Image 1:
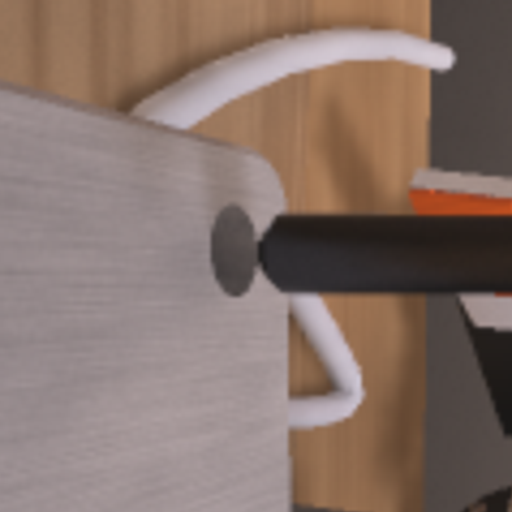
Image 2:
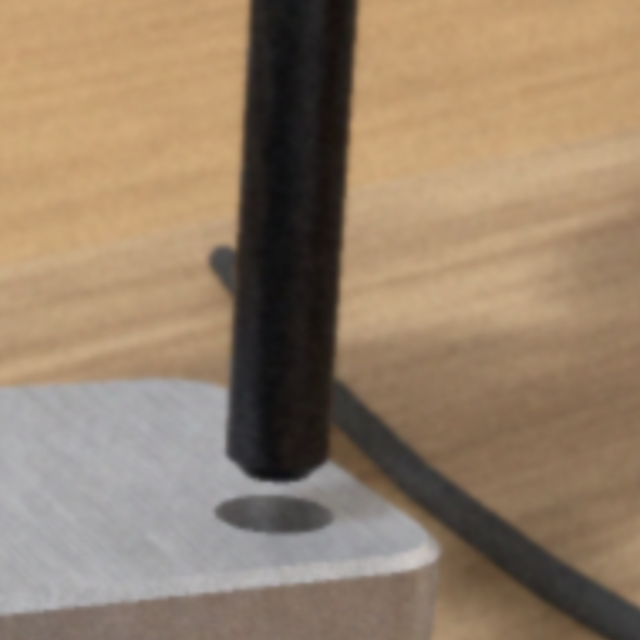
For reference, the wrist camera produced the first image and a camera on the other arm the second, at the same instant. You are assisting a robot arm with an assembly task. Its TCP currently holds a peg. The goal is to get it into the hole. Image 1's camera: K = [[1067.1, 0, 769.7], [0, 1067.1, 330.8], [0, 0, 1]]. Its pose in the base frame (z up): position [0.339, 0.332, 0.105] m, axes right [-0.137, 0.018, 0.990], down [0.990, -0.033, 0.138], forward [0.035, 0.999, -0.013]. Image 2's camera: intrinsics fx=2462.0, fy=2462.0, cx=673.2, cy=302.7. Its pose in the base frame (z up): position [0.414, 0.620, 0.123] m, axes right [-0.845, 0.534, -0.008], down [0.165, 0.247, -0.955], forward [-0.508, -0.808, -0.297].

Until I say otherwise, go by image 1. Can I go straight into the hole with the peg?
Yes. It's lined up and straight, so guide it straight in.
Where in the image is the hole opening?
[235, 250]
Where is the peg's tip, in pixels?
[271, 253]
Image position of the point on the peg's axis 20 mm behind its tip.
[457, 254]
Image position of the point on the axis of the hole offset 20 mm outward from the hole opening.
[423, 251]
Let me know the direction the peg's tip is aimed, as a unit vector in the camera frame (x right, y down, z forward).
[-1.00, -0.01, 0.04]
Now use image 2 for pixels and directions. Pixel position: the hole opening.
[274, 514]
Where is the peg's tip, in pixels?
[276, 472]
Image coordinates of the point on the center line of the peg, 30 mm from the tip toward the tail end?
[297, 109]
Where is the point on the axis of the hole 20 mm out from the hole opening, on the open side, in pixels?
[291, 277]
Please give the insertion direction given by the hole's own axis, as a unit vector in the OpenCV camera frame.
[-0.10, 0.97, 0.23]
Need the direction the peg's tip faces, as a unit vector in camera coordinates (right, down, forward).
[-0.09, 0.97, 0.21]
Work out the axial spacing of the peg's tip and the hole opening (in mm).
3.7 mm
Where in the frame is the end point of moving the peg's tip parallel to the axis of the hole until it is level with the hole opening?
[273, 515]
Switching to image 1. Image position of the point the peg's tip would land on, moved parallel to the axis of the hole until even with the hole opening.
[236, 253]
